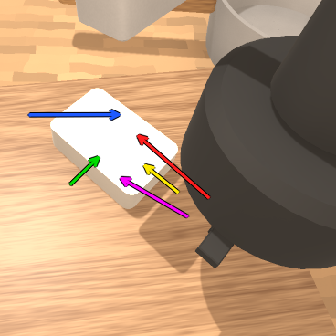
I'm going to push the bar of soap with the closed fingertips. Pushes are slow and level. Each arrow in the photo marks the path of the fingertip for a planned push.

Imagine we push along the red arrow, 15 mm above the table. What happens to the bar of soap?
It slides, and turns counterclockwise by about 15° (seen from above).
